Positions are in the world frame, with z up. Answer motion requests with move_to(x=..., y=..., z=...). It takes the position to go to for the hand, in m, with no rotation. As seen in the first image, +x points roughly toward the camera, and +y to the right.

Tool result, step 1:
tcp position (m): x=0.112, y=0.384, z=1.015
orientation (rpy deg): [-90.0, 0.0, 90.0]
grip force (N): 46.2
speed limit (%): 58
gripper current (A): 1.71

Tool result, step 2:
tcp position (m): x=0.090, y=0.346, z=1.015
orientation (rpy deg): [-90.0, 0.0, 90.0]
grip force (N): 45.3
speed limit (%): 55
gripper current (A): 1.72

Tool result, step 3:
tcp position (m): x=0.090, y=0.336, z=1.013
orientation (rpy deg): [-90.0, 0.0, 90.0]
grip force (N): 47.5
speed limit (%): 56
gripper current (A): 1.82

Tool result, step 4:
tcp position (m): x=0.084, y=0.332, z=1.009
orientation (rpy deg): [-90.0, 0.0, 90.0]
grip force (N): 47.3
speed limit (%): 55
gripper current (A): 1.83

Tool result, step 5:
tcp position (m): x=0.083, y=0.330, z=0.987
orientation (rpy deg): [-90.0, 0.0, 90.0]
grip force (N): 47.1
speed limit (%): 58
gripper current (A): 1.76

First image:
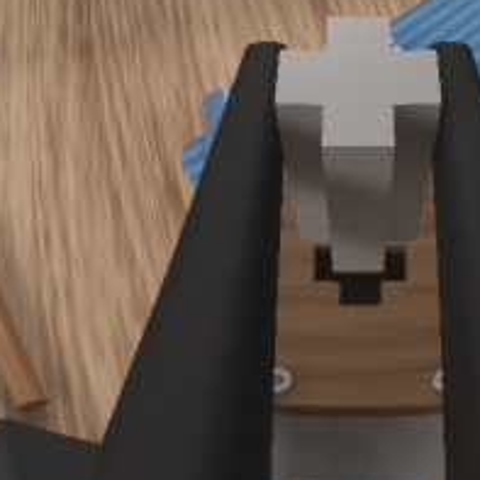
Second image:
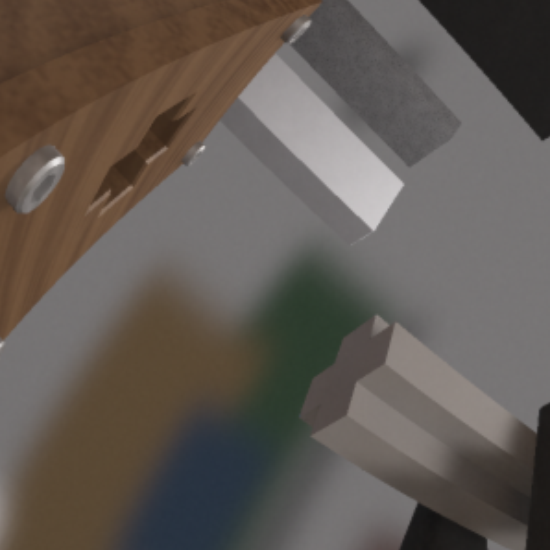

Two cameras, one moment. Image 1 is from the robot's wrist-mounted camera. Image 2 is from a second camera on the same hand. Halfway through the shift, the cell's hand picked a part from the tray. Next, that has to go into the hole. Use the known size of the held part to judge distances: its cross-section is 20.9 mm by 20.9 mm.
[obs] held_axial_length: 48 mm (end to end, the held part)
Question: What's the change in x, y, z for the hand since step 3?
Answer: x=-0.007, y=-0.006, z=-0.026
